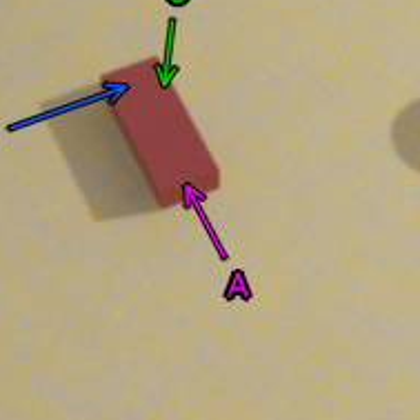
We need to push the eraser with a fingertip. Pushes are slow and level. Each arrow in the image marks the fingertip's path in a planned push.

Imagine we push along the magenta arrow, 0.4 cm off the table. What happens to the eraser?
It slides along with almost no turn.
